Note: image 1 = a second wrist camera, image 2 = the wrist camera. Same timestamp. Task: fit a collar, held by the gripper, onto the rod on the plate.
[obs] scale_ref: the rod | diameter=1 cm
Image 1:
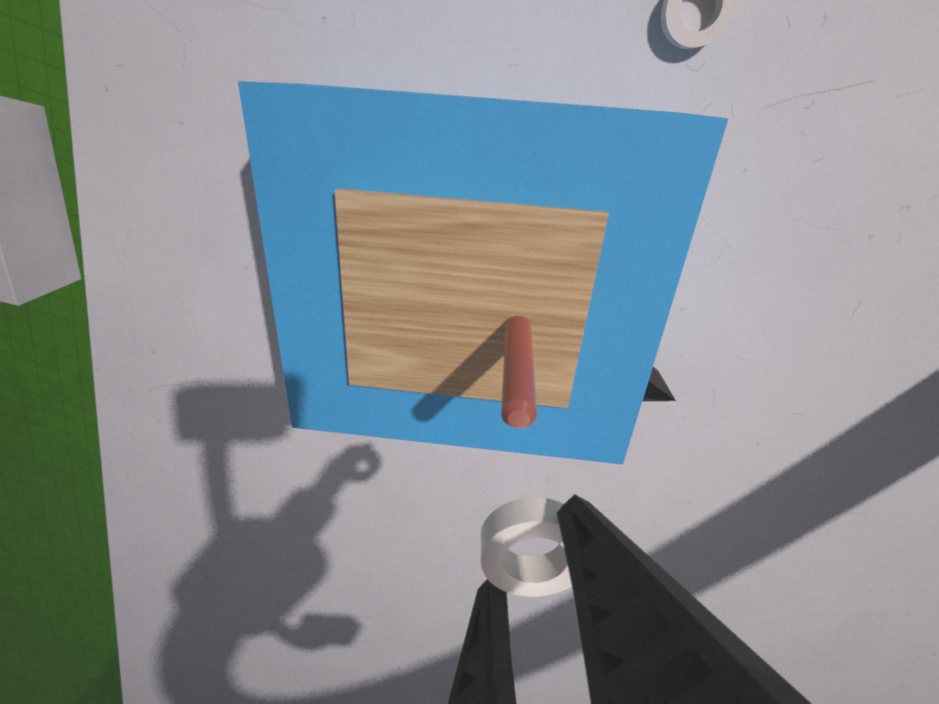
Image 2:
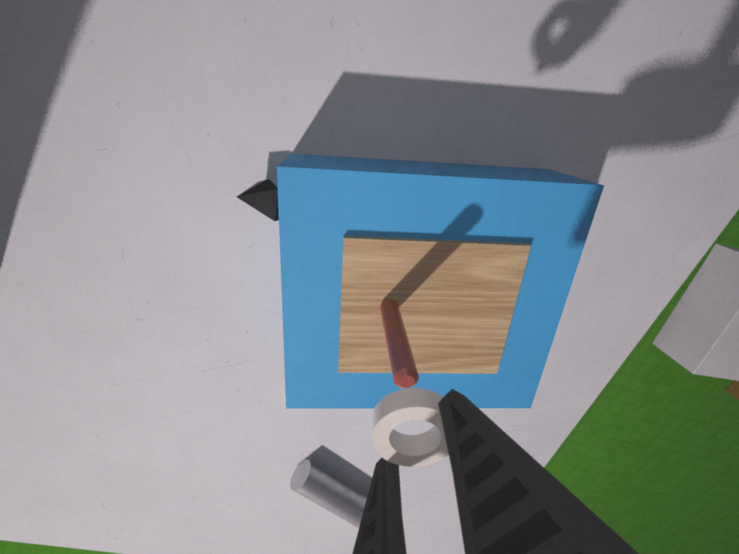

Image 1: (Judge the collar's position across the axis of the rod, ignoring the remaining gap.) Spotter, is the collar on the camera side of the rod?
No

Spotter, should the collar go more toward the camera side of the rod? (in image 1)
Yes

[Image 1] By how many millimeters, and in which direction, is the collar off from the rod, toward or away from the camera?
11.8 mm away from the camera

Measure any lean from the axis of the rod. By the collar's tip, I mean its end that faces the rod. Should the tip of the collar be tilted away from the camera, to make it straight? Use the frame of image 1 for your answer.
No

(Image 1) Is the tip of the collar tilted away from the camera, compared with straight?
Yes

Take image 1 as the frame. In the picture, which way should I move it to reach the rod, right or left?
left

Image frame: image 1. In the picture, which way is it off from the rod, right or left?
right

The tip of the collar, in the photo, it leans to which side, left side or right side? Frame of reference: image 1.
left
